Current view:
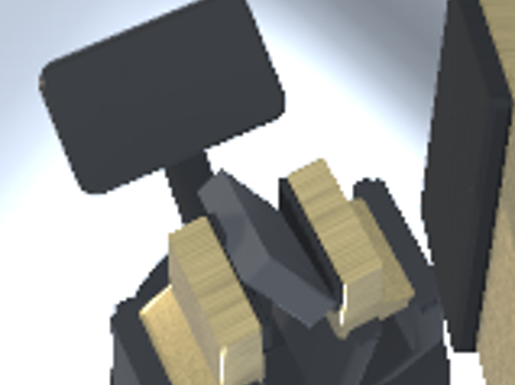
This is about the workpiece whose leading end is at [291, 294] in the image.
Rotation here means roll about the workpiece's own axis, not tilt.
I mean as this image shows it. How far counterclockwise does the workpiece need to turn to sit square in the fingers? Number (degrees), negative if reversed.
-25.5
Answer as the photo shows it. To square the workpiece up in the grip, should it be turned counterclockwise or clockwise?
clockwise
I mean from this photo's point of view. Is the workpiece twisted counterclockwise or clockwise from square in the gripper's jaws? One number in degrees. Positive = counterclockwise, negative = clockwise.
25.5
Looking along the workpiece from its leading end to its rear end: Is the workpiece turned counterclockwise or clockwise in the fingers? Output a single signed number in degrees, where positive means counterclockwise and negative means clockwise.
25.5
